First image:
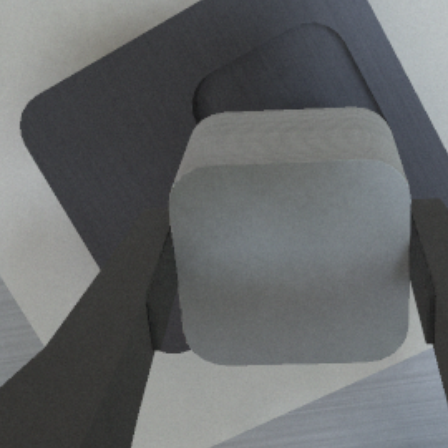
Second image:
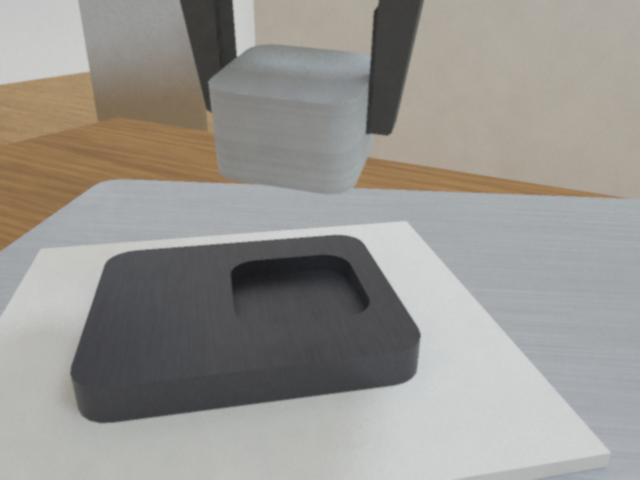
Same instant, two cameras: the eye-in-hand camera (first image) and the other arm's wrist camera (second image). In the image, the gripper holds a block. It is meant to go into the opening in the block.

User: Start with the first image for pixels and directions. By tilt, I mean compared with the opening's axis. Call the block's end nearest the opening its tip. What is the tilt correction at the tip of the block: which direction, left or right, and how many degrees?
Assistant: Right, 3.8°
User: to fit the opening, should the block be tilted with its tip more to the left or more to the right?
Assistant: right
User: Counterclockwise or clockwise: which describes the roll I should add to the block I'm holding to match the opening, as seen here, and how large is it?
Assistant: Counterclockwise, 26.6°.
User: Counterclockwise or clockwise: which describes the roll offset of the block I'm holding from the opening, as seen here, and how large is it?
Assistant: Clockwise, 26.6°.
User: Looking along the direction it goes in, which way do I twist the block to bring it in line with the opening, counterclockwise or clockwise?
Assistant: Twist it 26.6° counterclockwise.
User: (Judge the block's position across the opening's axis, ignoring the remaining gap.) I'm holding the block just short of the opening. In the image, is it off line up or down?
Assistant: down
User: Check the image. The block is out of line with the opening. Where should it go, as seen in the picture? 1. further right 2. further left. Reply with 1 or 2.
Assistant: 2
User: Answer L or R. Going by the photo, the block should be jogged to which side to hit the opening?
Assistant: L
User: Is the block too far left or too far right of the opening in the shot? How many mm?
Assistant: Right, 4.5 mm
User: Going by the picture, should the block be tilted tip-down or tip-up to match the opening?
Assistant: tip-down
